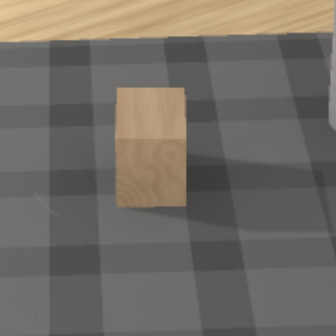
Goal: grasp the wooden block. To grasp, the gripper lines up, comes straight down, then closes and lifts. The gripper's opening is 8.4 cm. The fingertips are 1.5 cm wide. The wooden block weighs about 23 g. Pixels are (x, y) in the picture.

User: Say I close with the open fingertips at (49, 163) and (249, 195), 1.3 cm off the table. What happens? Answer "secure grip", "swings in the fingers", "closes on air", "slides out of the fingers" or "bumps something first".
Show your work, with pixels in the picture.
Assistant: Way in: clear.
The fingers overlap it by 1.9 cm from their tips.
Width at the pads: 3.0 cm
Once gripped, the pads press on it about 10° from head-on.
Weight: about 23 g
Center of mass: (151, 146), 1.9 cm horizontally from the middle of where it's gripped
The pads can hold that.
Answer: secure grip
